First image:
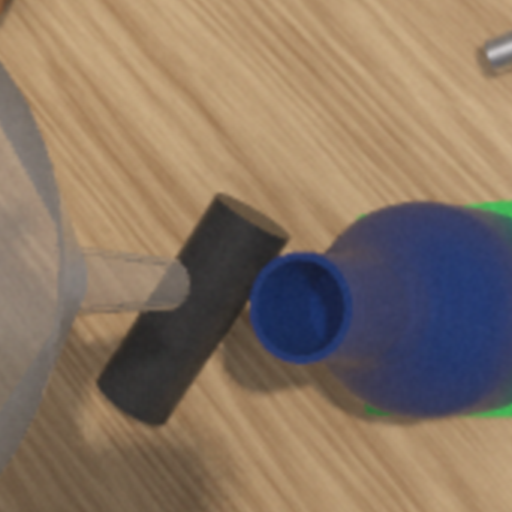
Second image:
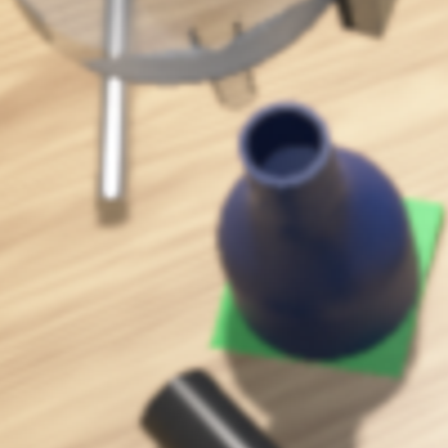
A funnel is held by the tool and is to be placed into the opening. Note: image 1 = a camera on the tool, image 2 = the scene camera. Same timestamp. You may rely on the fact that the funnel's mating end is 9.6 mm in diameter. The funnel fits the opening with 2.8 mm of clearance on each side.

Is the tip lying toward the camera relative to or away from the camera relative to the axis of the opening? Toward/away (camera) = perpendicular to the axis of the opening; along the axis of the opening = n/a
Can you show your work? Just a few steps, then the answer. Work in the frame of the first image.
The first image: tip at (166, 283), opening at (299, 307)
The second image: tip at (236, 93), opening at (284, 142)
Let g be the gap along the axis, d the offset away from the first image's camera, and s the offset downward in the first image
s ≈ -3.1 mm
In the first image it looks 18.5 mm out along the axis: 0.48 g + 0.88 d + 0.01 s = 18.5
In the second image it looks 11.1 mm out along the axis: 0.46 g - 0.74 d - 0.48 s = 11.1
Solving: g = 29.2 mm, d = 5.1 mm
So: away
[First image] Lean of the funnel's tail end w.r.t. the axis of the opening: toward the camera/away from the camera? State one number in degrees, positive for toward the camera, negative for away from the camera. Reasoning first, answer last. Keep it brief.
If it were straight, the funnel would be seen about 34° from end-on
It's seen about 34° from end-on
Its tail end leans 34 - 34 = 0°
So: 0
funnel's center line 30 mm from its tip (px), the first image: (33, 278)
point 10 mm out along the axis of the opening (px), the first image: (266, 307)
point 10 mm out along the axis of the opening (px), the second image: (276, 119)
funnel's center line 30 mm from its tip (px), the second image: (210, 14)
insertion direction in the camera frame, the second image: [-0.01, 0.36, 0.93]
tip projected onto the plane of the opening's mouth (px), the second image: (260, 162)
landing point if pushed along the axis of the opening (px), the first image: (270, 287)
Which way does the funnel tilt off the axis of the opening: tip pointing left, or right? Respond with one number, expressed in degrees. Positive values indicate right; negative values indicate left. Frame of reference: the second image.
0
